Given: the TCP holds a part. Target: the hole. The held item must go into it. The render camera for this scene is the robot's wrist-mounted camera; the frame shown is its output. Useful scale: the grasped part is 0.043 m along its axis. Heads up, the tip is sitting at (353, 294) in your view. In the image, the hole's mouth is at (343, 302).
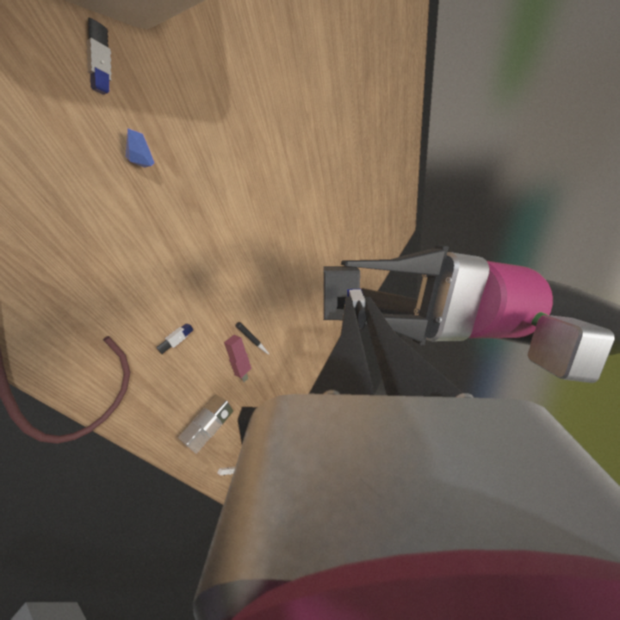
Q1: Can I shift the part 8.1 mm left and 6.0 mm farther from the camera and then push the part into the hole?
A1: Not yet. Swing the part's back end 4° closer to the camera, pivoting on its tip. Turn it 3° clockwise, as seen from its back end. Then make that move, and push it straight in.
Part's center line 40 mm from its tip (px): (361, 317)
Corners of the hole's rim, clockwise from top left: (337, 296), (350, 296), (350, 309), (336, 309)
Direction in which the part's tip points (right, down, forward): [0.05, -0.35, 0.93]
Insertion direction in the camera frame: [0.05, -0.29, 0.96]
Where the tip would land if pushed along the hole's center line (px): (352, 291)
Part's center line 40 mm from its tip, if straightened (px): (361, 313)
